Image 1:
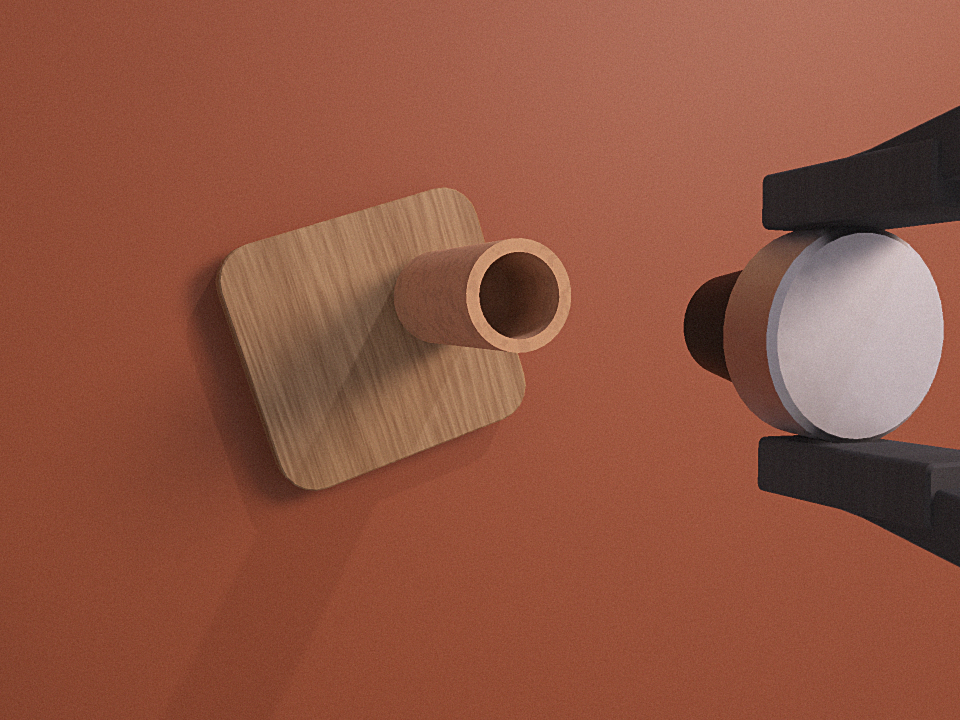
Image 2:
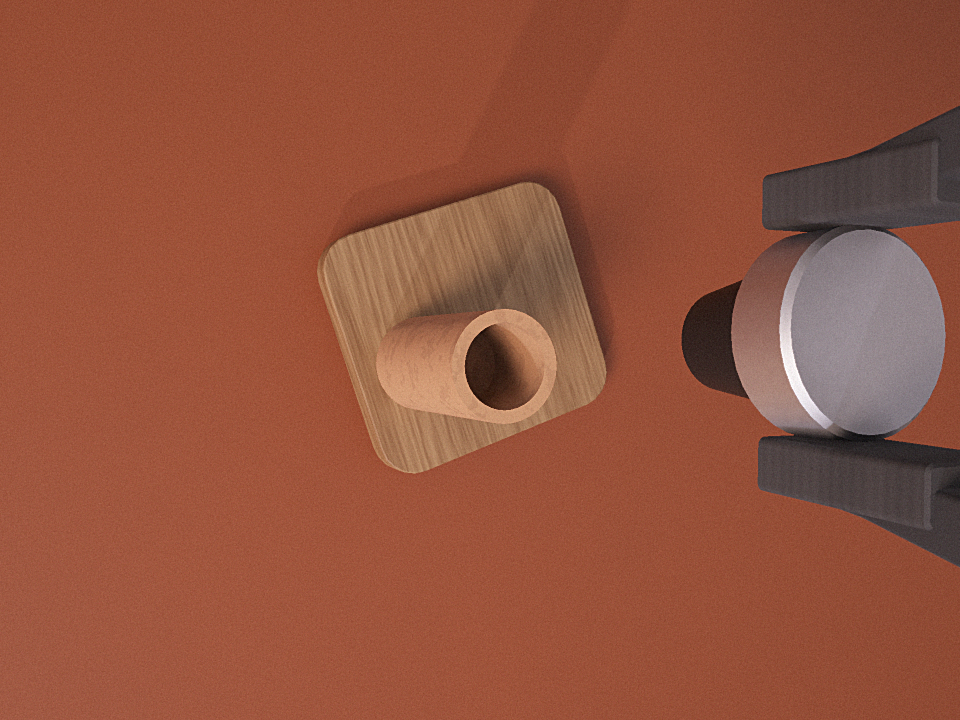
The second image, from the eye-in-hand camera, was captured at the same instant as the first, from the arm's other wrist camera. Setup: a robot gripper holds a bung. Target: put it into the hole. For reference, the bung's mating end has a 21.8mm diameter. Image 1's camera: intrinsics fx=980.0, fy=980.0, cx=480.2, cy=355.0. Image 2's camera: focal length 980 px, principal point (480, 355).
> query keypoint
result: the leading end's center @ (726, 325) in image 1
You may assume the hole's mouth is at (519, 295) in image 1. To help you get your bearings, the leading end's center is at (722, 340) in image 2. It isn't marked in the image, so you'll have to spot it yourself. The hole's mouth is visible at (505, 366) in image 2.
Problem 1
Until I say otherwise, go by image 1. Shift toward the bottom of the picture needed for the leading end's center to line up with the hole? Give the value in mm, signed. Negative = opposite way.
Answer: -5.7

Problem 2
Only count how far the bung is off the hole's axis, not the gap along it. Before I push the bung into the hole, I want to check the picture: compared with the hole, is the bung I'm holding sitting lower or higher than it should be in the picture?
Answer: lower

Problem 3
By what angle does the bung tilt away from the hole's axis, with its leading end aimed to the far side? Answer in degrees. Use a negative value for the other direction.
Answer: +1.1
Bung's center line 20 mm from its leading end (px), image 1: (804, 331)
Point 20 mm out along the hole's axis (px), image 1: (554, 294)
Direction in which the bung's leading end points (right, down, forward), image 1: [-0.35, -0.08, 0.94]
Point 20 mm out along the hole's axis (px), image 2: (540, 367)
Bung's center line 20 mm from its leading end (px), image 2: (807, 335)
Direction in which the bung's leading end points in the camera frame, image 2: [-0.41, 0.02, 0.91]
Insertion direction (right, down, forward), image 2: [-0.39, -0.01, 0.92]
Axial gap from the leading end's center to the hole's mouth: 88.1 mm
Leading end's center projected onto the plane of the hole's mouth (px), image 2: (506, 343)
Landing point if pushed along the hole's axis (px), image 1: (518, 318)
